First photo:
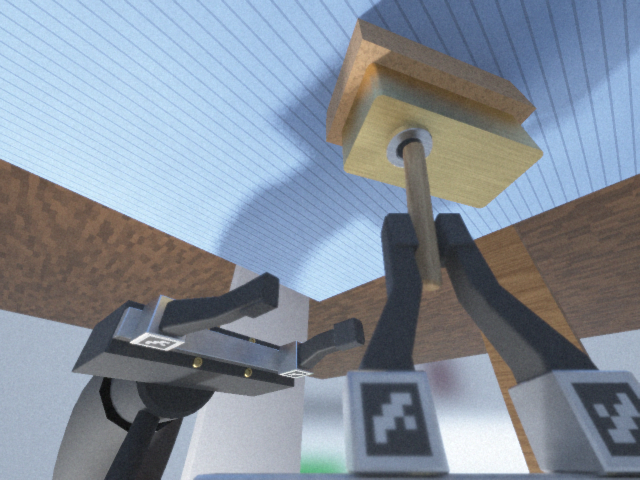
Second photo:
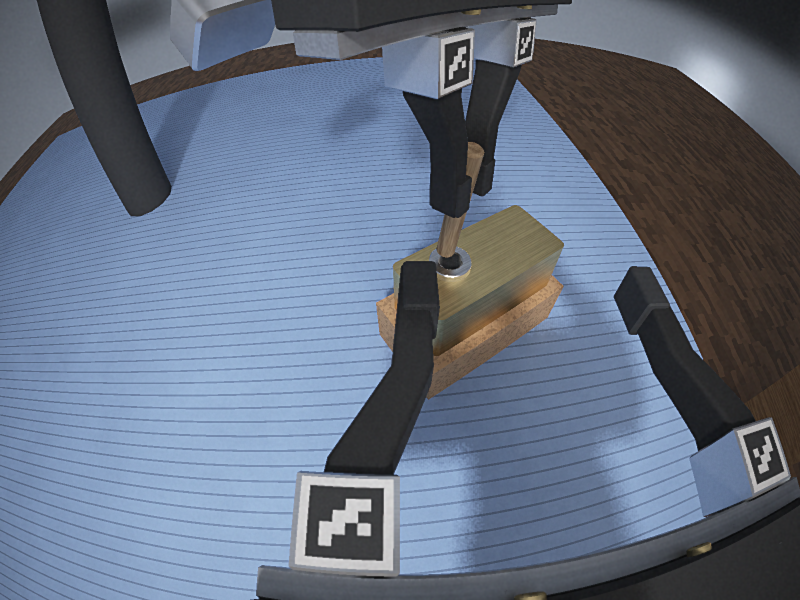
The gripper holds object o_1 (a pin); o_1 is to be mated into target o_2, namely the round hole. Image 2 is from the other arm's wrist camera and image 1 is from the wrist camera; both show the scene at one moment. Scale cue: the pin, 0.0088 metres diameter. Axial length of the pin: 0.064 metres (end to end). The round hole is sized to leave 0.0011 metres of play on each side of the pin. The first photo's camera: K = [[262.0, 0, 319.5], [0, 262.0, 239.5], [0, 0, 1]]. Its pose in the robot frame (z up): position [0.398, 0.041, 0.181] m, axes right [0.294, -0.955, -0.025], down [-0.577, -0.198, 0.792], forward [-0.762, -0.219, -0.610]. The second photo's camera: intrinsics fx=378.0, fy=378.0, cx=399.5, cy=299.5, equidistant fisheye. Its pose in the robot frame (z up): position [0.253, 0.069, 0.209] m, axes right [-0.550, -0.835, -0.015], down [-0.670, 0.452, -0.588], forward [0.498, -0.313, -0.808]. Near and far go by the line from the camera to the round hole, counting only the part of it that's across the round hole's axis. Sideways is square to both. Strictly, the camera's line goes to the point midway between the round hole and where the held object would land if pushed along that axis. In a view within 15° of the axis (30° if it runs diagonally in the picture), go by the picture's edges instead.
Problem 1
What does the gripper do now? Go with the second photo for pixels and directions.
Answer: Swing the pin's rear end 5° left and 8° to the far side, pivoting on its tip. Move the pin 3 mm right and 2 mm to the near side. Then guide it straight in.
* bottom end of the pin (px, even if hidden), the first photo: [413, 148]
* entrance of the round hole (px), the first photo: [409, 149]
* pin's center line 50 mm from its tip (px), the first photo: [424, 249]
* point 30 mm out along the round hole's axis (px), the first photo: [423, 194]
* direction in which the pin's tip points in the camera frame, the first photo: [0.09, -0.87, 0.48]
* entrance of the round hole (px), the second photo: [450, 260]
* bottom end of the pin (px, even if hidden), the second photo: [445, 250]
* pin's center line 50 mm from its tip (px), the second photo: [465, 175]
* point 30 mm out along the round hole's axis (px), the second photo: [456, 213]
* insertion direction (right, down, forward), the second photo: [0.02, 0.59, 0.81]
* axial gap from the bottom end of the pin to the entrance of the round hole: 4 mm
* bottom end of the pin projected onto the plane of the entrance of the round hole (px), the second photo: [444, 257]
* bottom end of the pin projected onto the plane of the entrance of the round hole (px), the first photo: [411, 143]
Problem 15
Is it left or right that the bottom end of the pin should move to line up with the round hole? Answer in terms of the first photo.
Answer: left
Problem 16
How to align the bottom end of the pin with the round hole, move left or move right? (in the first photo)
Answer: left
